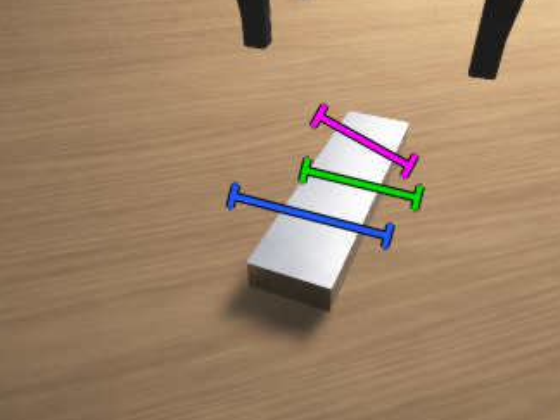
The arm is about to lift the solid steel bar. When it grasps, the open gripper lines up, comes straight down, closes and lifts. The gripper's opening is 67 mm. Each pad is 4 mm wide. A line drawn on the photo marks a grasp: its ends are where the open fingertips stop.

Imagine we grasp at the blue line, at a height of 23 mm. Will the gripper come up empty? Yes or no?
Yes
